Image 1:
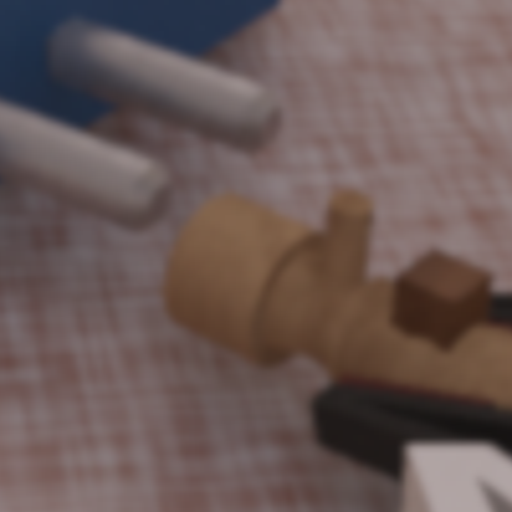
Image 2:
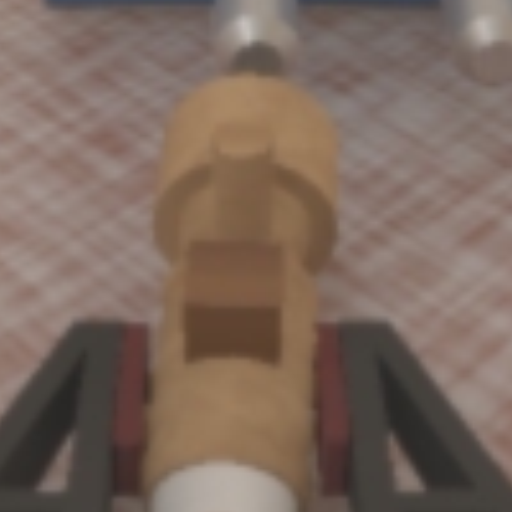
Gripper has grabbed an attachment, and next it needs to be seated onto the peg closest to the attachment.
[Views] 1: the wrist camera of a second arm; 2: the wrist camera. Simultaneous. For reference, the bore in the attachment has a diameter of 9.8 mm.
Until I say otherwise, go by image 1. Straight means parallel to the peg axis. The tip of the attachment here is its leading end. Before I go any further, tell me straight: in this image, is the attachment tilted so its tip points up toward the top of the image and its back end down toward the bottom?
Yes
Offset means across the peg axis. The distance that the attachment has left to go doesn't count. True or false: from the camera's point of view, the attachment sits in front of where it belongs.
False
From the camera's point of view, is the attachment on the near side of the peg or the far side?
The far side.
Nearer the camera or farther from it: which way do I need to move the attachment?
Nearer the camera.
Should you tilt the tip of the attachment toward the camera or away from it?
toward
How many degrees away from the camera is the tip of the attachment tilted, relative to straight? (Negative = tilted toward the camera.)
2.4°
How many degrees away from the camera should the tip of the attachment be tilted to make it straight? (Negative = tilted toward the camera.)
-2.4°
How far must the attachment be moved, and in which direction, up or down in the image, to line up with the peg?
4.1 mm up
